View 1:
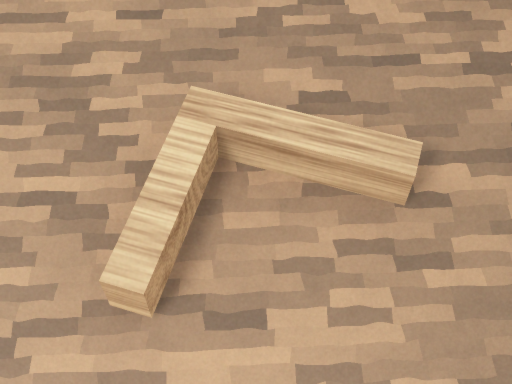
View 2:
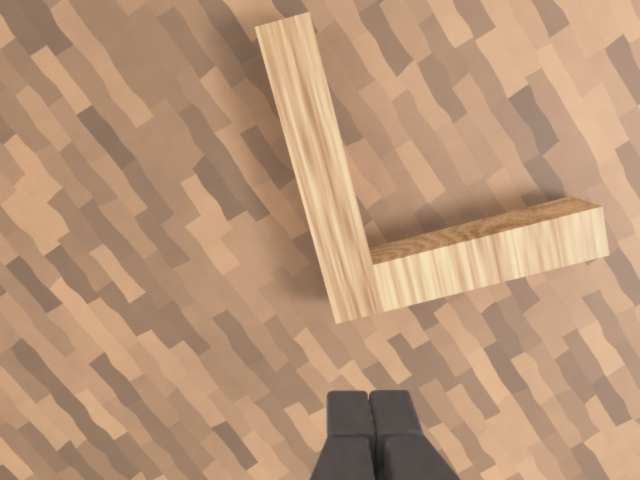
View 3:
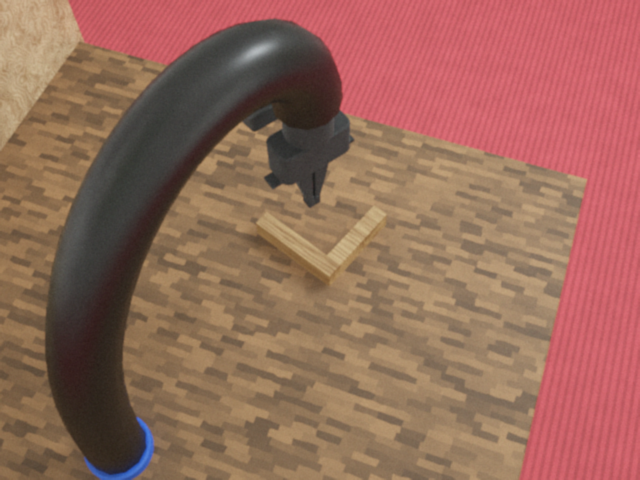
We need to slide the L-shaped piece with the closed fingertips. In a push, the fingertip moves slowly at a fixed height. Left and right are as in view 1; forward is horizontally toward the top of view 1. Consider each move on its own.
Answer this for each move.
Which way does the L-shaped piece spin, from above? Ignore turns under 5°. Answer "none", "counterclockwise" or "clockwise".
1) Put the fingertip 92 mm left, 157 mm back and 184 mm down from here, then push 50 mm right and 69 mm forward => none
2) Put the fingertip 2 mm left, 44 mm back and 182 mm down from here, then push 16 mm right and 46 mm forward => none
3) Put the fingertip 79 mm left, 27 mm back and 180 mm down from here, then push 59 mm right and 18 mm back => counterclockwise
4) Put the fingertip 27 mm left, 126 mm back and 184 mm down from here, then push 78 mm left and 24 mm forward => clockwise
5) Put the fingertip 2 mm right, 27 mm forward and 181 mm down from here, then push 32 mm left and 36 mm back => counterclockwise
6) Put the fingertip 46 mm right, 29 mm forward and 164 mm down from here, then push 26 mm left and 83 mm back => clockwise
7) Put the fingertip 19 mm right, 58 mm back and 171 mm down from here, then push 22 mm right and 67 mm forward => counterclockwise
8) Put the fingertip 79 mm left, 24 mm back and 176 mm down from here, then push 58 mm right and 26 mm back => counterclockwise
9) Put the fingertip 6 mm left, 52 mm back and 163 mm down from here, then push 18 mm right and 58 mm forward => none
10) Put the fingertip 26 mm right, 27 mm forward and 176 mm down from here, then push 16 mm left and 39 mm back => none
